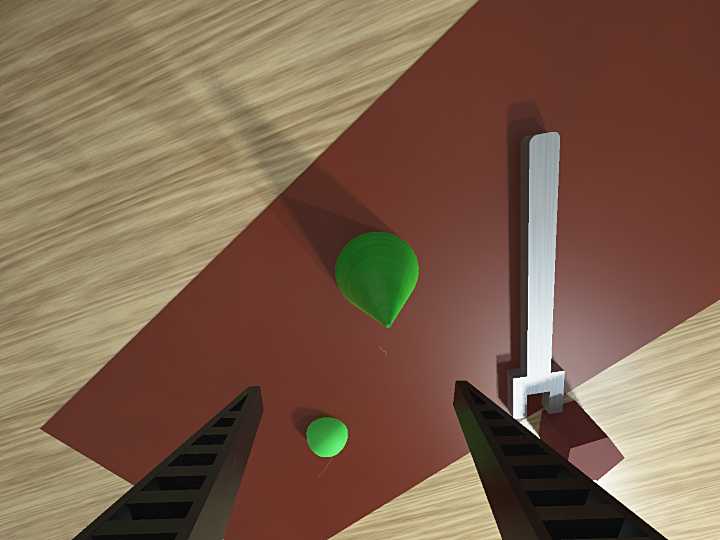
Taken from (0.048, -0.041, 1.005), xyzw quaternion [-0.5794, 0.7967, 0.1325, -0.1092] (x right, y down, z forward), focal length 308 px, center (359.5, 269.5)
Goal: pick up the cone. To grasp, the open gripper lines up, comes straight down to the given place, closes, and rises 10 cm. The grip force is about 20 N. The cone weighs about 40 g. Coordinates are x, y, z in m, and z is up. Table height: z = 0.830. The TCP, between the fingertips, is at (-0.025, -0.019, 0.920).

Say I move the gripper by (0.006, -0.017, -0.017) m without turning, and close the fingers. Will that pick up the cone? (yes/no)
no
